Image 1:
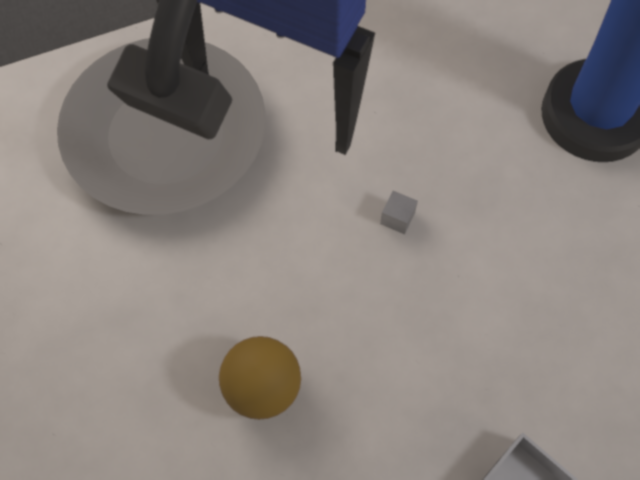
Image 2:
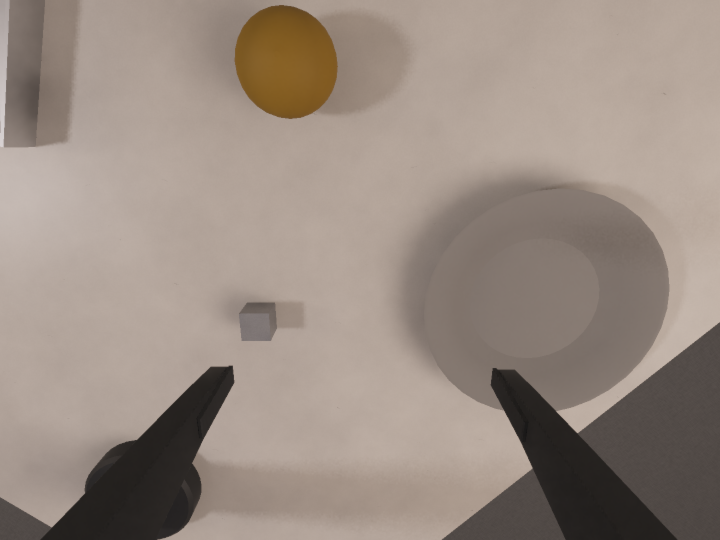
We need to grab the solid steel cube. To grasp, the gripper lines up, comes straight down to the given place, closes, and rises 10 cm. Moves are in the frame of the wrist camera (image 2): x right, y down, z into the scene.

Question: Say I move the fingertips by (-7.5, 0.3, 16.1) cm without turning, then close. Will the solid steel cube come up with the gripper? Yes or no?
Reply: Yes
